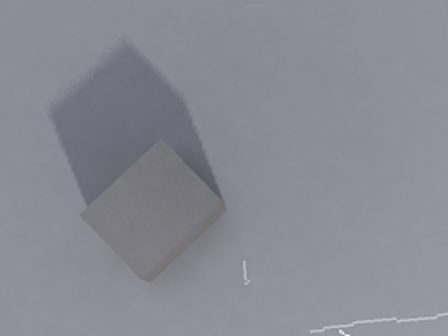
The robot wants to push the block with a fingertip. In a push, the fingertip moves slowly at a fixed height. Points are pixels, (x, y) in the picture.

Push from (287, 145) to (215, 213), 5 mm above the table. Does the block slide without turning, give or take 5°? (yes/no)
no
